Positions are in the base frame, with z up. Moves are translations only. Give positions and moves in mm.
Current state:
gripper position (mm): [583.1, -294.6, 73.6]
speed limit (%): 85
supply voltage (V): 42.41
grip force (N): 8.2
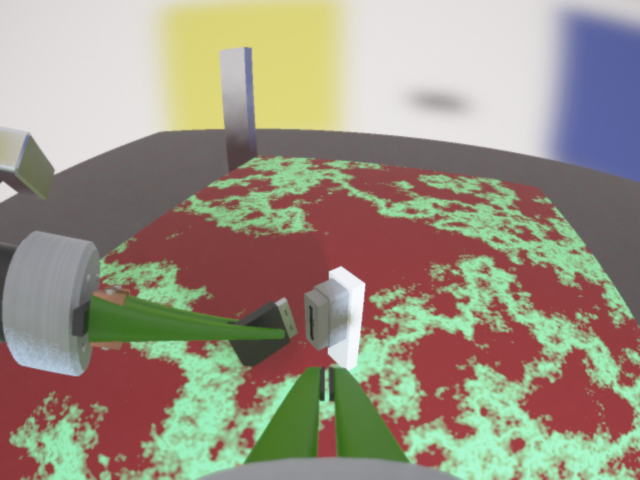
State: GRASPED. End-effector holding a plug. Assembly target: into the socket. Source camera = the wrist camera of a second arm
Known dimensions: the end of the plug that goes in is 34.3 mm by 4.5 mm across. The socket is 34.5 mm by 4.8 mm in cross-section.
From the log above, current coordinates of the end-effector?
[583.1, -294.6, 73.6]

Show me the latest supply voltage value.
42.41 V
